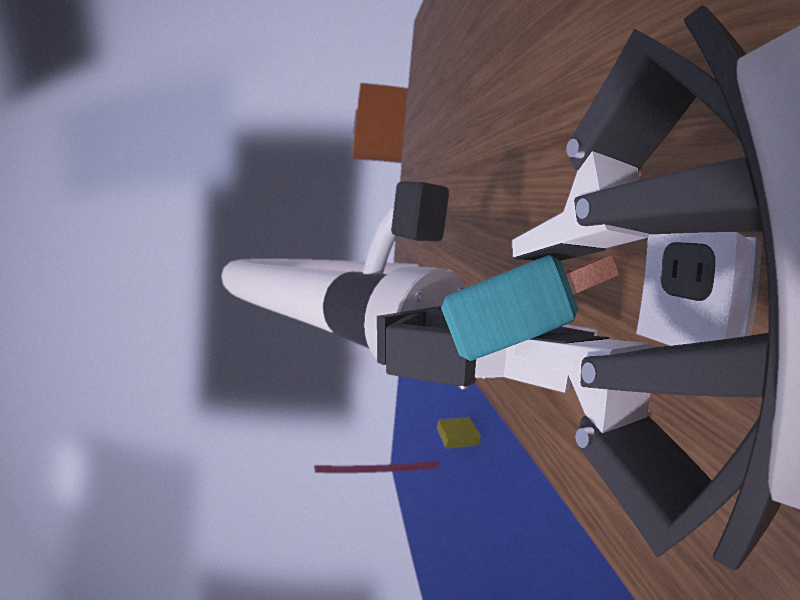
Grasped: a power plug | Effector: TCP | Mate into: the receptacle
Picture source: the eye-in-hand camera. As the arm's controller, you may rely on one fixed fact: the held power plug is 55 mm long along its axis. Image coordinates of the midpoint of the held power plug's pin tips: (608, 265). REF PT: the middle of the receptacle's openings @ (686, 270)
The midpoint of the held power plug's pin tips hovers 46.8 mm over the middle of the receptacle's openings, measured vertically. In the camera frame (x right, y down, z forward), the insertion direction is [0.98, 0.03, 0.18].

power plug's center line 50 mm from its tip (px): (467, 322)
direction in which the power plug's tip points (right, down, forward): [0.89, -0.36, -0.27]
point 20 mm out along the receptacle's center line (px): (662, 265)
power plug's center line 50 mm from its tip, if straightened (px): (468, 249)
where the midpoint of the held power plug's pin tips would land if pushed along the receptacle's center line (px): (678, 276)
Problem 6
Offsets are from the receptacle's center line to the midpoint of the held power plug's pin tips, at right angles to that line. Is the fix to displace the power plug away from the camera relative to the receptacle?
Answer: No
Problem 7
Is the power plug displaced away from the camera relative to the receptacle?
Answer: Yes
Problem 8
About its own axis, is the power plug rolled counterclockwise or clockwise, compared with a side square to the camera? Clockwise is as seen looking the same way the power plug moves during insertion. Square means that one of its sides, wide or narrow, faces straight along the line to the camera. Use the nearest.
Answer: clockwise
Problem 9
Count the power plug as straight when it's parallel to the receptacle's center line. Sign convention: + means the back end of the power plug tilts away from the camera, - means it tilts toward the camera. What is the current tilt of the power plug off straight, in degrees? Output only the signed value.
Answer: +22
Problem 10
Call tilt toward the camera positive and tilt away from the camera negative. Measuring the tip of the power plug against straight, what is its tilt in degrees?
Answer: +22°
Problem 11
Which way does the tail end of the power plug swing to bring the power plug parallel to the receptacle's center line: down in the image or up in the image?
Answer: up
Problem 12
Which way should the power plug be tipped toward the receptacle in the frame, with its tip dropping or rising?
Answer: dropping
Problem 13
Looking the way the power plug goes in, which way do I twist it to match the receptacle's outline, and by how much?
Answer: Clockwise, 11°
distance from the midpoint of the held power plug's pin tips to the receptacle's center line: 5.1 mm
